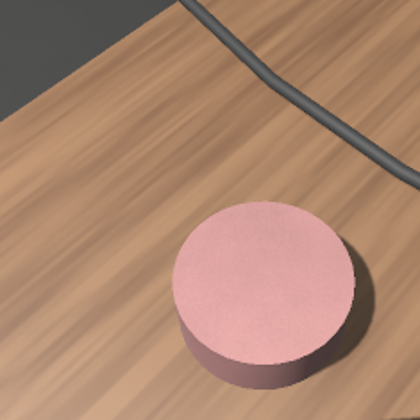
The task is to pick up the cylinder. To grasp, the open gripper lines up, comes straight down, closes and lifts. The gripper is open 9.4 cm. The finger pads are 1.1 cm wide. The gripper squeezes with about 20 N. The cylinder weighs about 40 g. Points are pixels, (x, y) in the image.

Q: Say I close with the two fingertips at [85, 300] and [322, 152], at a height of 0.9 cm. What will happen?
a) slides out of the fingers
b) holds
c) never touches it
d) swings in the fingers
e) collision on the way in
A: a
